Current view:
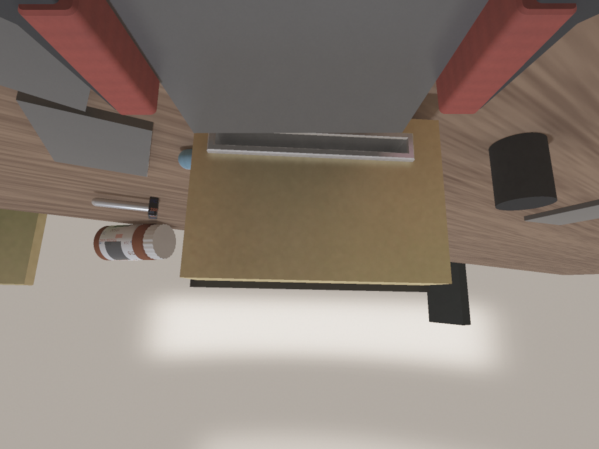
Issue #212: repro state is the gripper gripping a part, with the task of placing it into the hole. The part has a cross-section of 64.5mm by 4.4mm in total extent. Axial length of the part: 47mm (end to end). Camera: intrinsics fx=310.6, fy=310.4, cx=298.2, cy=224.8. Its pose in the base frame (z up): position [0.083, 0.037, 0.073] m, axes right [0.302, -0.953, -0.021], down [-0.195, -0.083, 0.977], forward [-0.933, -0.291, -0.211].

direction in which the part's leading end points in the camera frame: [0.00, 0.21, 0.98]
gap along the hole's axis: 8.1 mm
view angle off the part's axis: 29.6°
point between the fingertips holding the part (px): (297, 69)

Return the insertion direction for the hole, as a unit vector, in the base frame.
[-0.97, -0.25, 0.00]
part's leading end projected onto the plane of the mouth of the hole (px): (296, 139)
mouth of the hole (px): (312, 141)

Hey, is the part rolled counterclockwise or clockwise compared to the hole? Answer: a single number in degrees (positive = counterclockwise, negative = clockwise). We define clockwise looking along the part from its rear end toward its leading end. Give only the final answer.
1.4

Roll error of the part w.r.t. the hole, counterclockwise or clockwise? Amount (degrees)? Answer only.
1.4° counterclockwise

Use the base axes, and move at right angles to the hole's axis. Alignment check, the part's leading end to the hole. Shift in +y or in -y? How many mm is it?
5.3 mm -y
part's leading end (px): (297, 126)
